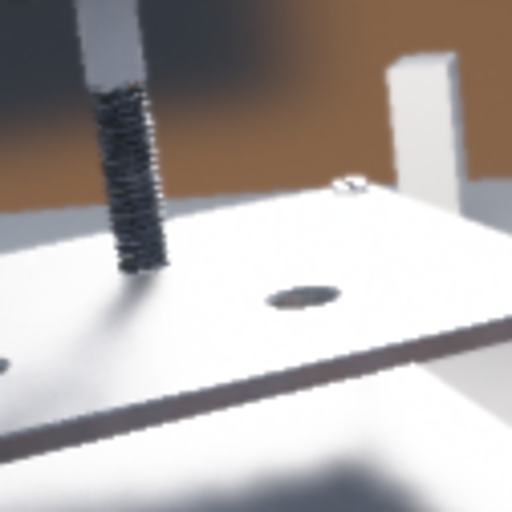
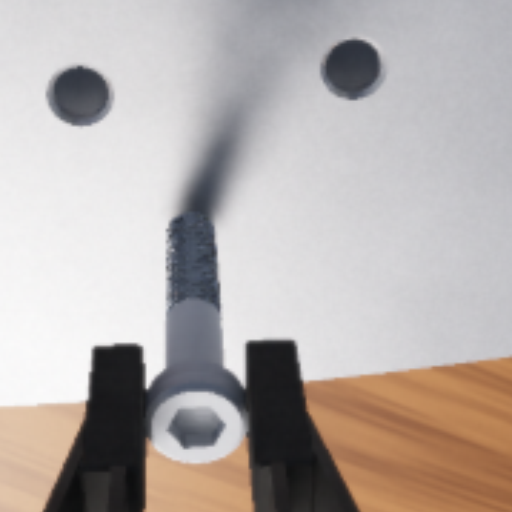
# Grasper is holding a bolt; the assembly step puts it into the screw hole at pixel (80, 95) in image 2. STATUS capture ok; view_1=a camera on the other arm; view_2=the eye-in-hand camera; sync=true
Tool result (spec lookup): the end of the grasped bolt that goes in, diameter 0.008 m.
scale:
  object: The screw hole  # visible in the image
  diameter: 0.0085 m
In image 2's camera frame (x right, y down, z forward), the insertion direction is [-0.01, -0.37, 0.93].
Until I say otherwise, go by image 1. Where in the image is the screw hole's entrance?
(303, 297)

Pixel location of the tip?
(144, 268)

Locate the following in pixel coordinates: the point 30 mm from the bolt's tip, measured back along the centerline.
(112, 53)

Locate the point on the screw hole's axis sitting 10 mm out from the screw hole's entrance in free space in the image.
(293, 217)

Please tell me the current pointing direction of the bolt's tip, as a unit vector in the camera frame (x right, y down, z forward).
[0.11, 0.93, 0.36]

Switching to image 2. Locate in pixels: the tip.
(190, 233)

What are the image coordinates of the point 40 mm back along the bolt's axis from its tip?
(195, 384)

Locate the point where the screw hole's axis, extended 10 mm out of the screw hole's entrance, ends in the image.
(74, 121)

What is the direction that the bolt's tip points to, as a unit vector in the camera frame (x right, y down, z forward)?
[-0.01, -0.37, 0.93]

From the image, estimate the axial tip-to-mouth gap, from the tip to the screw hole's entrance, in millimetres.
1 mm

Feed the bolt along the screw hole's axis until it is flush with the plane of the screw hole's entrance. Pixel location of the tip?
(190, 229)

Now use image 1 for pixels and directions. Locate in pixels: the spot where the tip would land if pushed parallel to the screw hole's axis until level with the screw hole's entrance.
(146, 276)

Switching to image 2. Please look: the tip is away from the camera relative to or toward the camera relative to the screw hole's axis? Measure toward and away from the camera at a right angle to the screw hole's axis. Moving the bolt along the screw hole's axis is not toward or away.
Away
